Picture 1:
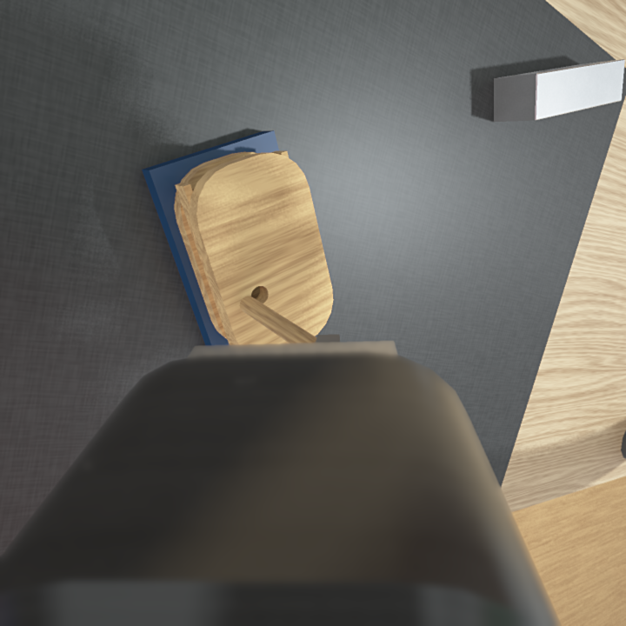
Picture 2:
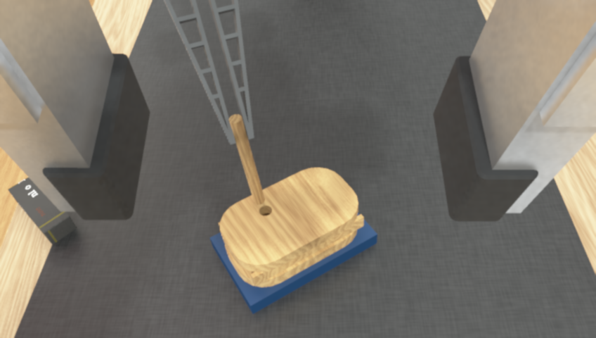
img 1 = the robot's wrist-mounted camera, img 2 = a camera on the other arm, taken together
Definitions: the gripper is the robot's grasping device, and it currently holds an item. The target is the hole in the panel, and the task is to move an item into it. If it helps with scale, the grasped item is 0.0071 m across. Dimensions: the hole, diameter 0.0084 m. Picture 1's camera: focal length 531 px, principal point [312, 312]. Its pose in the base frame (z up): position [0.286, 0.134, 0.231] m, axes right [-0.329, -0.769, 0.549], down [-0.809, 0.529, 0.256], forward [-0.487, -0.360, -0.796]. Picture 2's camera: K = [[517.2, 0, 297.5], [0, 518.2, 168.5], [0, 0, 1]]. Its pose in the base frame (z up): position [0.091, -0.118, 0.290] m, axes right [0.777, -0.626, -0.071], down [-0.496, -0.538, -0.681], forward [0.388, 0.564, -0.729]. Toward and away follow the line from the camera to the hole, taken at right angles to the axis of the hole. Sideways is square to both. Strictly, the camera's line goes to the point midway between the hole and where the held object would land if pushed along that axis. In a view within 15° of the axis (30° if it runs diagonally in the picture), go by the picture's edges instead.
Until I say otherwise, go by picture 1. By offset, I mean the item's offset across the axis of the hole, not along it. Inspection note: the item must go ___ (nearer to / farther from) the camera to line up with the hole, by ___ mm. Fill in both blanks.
Farther from, 5.0 mm
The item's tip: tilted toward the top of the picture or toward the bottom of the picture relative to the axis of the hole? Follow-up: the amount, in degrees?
2.8 degrees up
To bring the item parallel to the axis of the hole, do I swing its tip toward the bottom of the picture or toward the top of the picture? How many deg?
2.8 degrees down
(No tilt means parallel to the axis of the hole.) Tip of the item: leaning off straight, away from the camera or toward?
Toward
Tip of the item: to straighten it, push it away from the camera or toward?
Away
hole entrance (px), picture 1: [259, 295]
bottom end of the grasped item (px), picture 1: [247, 304]
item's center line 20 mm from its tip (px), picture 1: [270, 319]
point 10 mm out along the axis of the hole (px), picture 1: [271, 301]
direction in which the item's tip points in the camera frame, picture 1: [-0.55, -0.31, 0.78]
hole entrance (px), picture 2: [265, 210]
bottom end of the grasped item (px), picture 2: [259, 200]
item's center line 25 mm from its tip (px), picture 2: [251, 174]
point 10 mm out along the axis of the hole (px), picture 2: [263, 200]
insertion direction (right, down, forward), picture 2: [0.07, 0.68, 0.73]
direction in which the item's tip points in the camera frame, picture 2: [0.13, 0.66, 0.74]
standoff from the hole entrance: 2.6 mm
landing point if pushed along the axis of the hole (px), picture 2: [259, 202]
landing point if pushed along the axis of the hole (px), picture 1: [244, 302]
